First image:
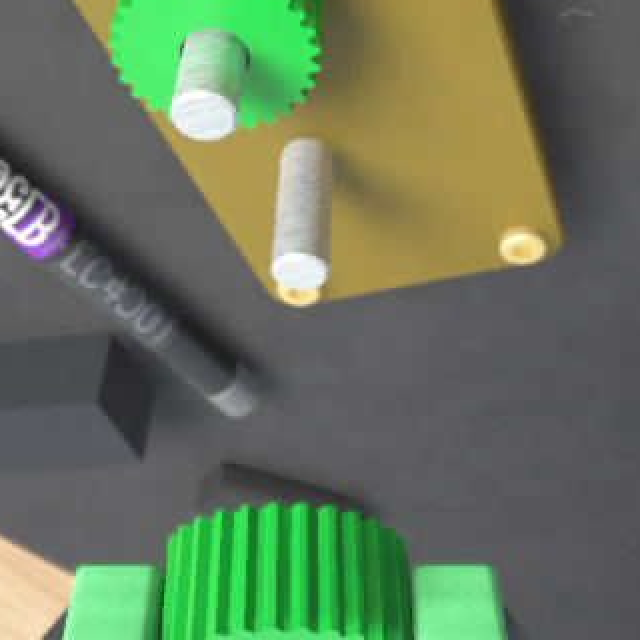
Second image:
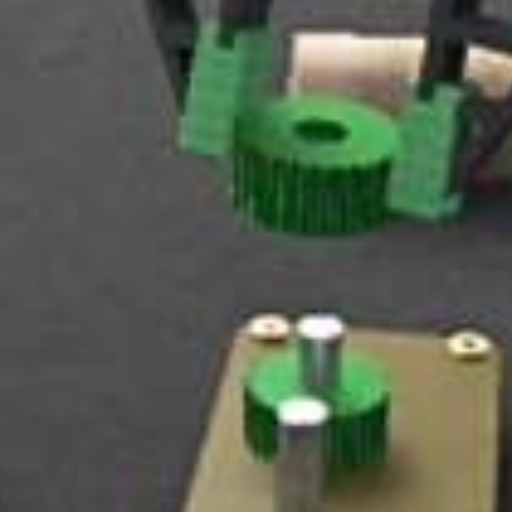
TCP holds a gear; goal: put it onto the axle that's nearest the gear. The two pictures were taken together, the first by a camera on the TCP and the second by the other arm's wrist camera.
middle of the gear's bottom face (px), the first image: (286, 553)
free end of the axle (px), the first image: (300, 274)
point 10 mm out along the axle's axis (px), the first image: (295, 352)
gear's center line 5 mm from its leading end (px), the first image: (286, 612)
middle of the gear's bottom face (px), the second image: (314, 200)
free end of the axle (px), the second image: (302, 410)
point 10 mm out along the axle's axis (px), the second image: (306, 344)
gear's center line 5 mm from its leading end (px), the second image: (318, 164)
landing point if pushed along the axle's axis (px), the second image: (304, 412)
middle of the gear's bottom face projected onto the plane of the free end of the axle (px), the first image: (303, 277)

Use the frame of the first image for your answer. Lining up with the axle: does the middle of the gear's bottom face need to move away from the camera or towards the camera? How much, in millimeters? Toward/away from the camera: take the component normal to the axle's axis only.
0 mm

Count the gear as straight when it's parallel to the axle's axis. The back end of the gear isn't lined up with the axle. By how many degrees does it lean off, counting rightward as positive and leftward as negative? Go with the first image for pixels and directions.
+3°

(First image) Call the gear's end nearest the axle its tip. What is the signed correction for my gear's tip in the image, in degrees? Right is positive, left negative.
3°
